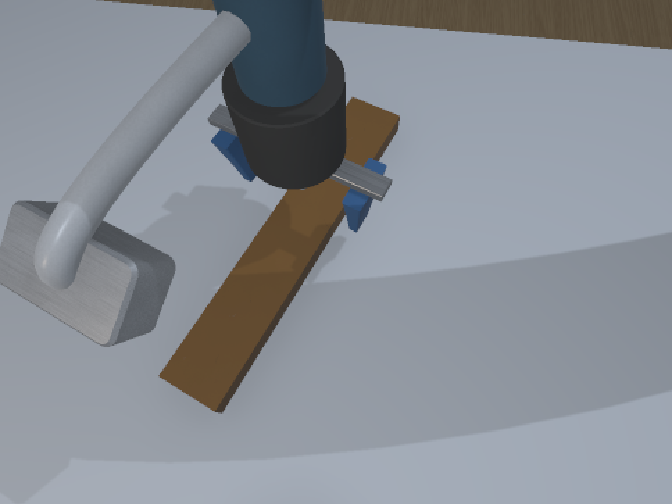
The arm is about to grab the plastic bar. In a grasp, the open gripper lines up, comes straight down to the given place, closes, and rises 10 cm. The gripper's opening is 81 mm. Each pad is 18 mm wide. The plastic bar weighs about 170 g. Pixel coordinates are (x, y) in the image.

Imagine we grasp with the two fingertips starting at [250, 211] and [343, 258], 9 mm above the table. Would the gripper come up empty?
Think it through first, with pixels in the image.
Way in: clear.
The fingers overlap it by 7 mm from their tips.
Width at the pads: 43 mm
Once gripped, the pads press on it head-on.
Weight: about 170 g
Center of mass: [295, 235], 1 mm horizontally from the middle of where it's gripped
The pads can hold that.
Answer: No
